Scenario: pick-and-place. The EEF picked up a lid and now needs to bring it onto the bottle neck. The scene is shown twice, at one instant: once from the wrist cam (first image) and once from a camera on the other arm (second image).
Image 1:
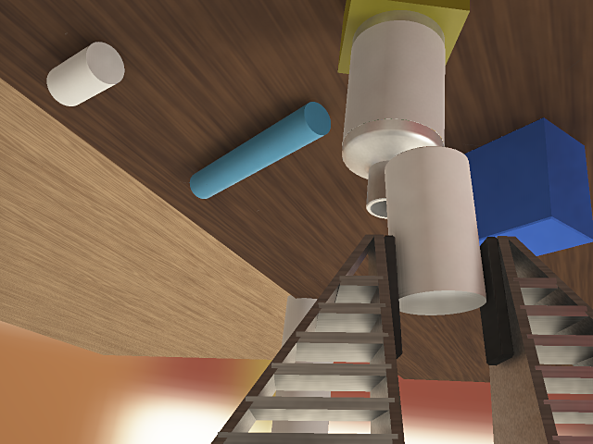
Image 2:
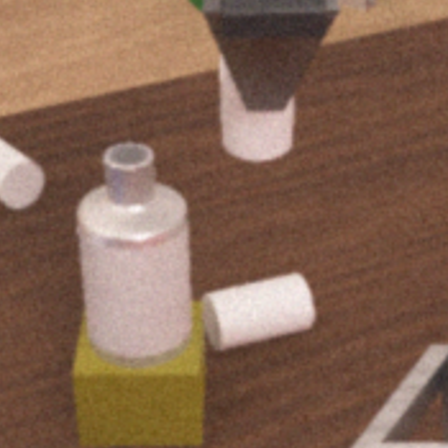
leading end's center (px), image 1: x=426, y=166
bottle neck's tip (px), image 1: x=389, y=209
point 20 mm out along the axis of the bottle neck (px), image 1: x=385, y=279
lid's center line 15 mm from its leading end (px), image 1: x=432, y=231
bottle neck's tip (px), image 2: x=128, y=155
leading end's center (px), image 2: x=257, y=140
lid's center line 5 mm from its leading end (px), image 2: x=257, y=124
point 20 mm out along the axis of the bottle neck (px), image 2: x=123, y=82
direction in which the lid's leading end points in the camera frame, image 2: [-0.03, 0.74, 0.68]
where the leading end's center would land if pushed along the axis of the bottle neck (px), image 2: x=257, y=159
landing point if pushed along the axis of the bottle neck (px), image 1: x=426, y=146

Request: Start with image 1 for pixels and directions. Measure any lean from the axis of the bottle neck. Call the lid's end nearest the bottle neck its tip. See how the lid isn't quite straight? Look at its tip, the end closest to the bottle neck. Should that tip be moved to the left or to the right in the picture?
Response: Right

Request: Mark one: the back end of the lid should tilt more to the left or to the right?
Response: left

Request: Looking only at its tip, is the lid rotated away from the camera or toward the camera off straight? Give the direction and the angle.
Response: Toward the camera, 2°

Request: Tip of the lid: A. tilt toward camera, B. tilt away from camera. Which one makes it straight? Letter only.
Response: B

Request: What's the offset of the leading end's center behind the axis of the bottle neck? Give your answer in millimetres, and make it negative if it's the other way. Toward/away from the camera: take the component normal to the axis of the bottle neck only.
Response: -31

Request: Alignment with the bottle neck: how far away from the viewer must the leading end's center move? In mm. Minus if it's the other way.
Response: 31
